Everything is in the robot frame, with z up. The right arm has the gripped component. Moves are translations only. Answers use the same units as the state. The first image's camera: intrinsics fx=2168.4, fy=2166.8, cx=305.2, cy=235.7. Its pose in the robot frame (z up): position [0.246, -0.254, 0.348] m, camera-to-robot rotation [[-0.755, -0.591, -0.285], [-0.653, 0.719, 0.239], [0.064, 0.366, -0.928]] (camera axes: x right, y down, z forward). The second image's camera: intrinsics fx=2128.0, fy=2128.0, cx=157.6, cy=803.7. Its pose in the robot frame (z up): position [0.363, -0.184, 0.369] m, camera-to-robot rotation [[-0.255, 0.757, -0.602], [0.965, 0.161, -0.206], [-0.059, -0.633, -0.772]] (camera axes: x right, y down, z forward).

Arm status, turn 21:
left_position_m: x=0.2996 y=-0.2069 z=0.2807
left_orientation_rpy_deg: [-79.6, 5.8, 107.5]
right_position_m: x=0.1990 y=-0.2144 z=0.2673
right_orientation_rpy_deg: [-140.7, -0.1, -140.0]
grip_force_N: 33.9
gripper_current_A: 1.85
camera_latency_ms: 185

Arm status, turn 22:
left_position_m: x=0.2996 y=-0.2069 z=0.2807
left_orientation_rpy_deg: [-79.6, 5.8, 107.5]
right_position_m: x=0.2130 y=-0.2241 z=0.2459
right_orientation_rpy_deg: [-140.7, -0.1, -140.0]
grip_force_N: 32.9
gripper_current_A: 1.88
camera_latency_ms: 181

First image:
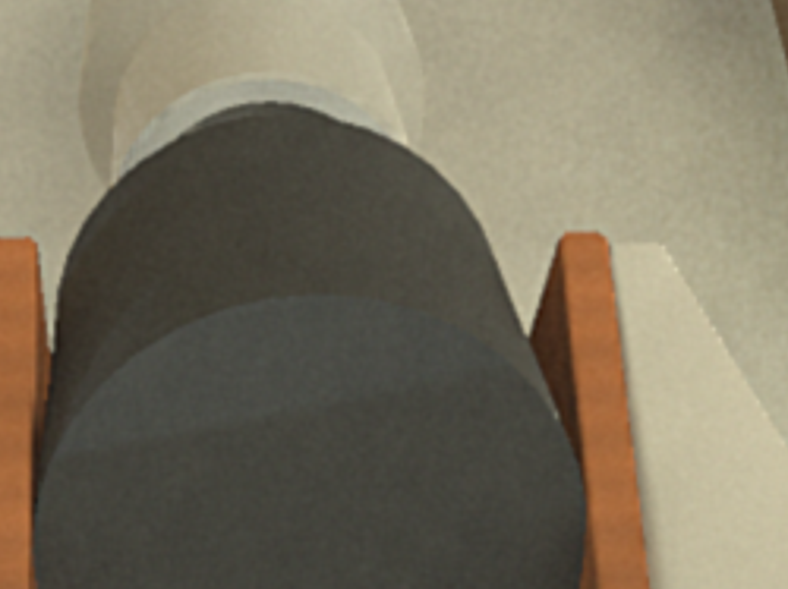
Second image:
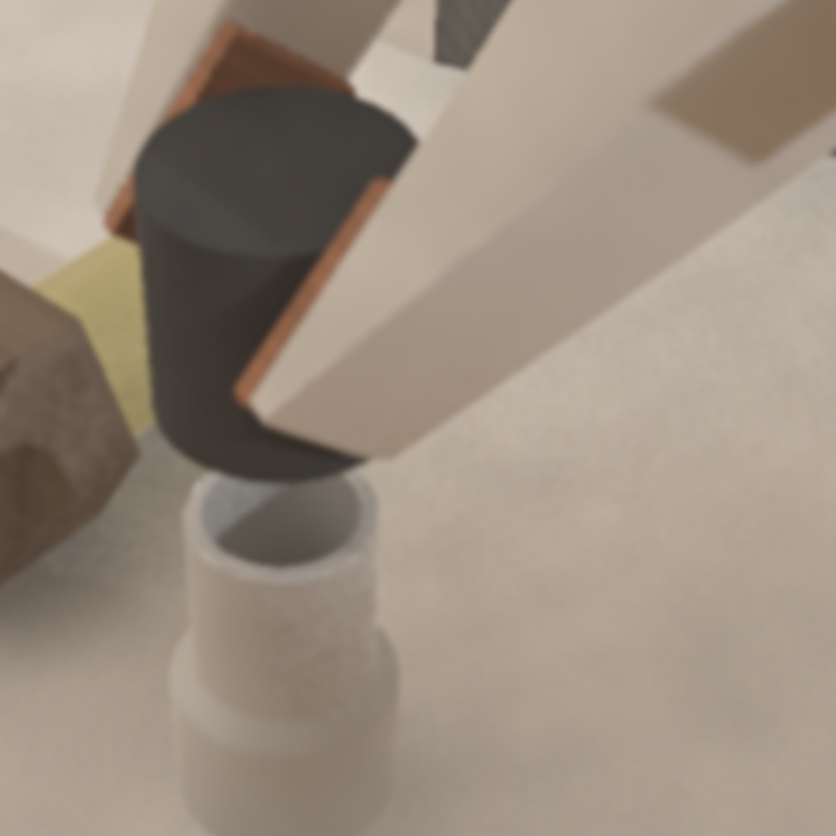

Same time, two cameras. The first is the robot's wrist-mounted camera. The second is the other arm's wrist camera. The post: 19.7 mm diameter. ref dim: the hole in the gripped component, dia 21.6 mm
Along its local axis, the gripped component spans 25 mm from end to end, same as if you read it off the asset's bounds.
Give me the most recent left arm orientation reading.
[-79.6, 5.8, 107.5]
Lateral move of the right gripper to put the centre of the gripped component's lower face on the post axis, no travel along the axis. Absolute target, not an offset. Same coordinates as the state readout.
x=0.2133 y=-0.2244 z=0.2459
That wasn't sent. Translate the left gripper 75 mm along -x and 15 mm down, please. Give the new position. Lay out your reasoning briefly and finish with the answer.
Now at x=0.2996 y=-0.2069 z=0.2807
Move by x=-0.0750 y=0.0000 z=-0.0150
x: 0.2996 - 0.0750 = 0.2246
y: -0.2069 + 0.0000 = -0.2069
z: 0.2807 - 0.0150 = 0.2657
So: x=0.2246 y=-0.2069 z=0.2657
